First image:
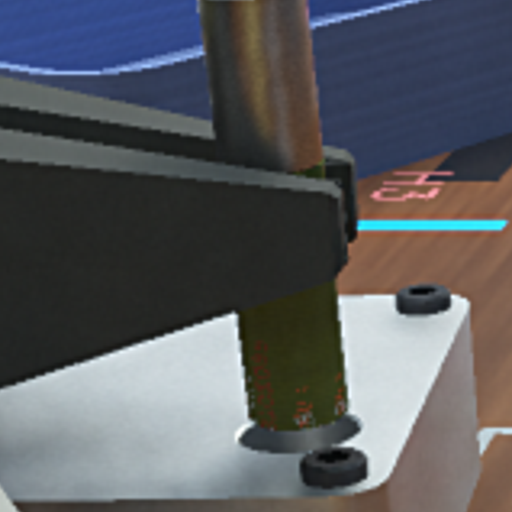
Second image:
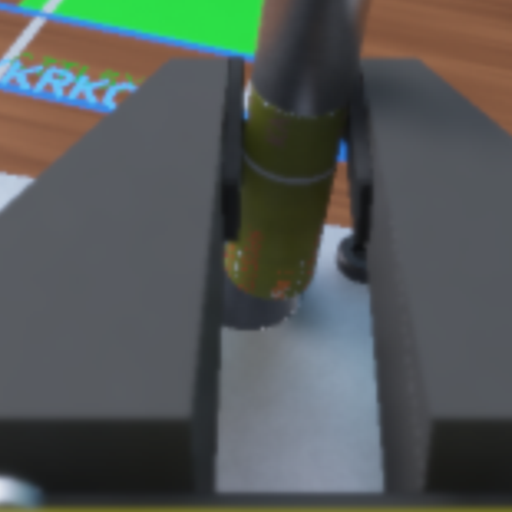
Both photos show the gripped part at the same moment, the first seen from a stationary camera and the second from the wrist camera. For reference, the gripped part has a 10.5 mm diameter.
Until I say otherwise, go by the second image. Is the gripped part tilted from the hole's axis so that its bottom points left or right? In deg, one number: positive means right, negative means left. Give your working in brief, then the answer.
Bottom at (269, 266)
30 mm back along its center line: (306, 57)
If it were straight, that would be at (296, 55)
The difference has a component of 10.8 px right
At about 9.92 px/mm, that's 10.8 / 9.92 = 1.1 mm
Its top leans asin(1.1 / 30) = 2° that way, so its bottom points left
Answer: -2
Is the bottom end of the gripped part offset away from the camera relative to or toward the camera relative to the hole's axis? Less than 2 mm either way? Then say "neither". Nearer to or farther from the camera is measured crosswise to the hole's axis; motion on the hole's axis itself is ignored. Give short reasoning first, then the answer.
The second image: bottom at (269, 266), hole at (245, 284)
The first image: bottom at (299, 414), hole at (299, 430)
Let g be the gap along the axis, d the offset away from the second image's camera, and s the offset to the right in the second image
s ≈ 2.5 mm
In the second image it looks 2.3 mm out along the axis: 0.68 g + 0.73 d - 0.01 s = 2.3
In the first image it looks 1.7 mm out along the axis: 0.94 g - 0.06 d - 0.33 s = 1.7
Solving: g = 2.7 mm, d = 0.6 mm
Answer: neither
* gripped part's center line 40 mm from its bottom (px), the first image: (255, 24)
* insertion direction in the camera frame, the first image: [0.07, 0.91, 0.42]
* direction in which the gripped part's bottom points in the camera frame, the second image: [-0.13, 0.84, 0.53]
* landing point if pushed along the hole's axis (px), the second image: (267, 283)
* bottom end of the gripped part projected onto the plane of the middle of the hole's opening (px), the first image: (301, 438)
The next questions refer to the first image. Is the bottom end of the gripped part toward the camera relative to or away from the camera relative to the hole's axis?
toward
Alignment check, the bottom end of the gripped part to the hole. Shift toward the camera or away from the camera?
away
